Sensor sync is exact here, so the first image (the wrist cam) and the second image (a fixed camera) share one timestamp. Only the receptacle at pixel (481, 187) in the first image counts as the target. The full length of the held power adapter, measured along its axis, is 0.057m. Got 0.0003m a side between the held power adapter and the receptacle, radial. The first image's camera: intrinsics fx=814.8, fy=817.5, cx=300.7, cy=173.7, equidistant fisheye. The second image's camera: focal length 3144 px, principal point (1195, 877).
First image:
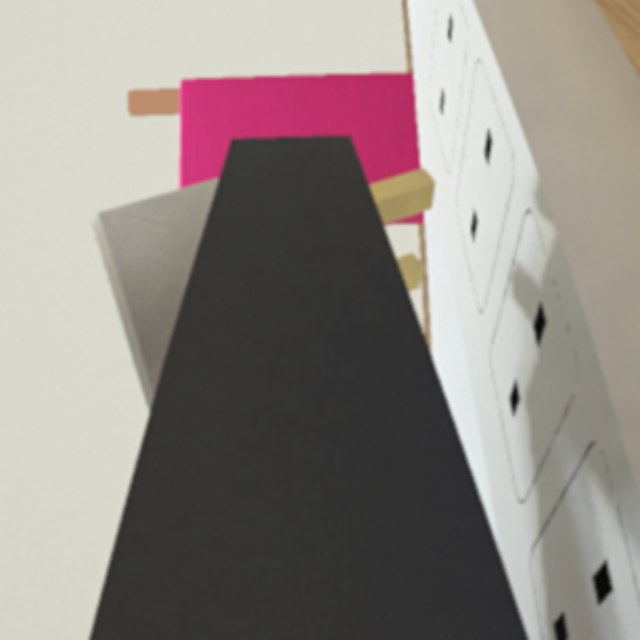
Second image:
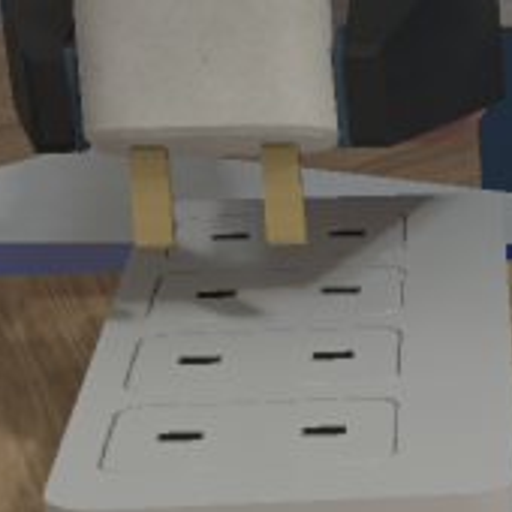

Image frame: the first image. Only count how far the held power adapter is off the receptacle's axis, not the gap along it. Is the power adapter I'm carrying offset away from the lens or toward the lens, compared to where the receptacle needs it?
It's offset toward the lens.
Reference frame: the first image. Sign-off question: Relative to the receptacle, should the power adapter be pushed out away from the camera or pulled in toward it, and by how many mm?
Out away from the camera, 17.9 mm
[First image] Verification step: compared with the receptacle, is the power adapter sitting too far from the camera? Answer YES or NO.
NO
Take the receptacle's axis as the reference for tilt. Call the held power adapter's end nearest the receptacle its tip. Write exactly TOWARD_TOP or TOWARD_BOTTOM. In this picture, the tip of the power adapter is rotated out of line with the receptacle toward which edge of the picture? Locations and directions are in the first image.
TOWARD_TOP
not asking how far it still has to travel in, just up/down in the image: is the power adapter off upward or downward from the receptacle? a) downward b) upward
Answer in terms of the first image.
a
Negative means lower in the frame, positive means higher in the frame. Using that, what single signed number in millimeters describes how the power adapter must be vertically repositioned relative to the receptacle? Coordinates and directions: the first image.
+7.9 mm
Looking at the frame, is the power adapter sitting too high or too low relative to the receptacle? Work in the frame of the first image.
Too low
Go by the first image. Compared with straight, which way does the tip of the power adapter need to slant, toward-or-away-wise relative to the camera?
Toward the camera
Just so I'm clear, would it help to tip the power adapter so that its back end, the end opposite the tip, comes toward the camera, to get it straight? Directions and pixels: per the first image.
No
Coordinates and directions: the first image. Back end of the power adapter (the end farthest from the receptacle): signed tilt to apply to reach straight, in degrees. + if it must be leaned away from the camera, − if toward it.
15°
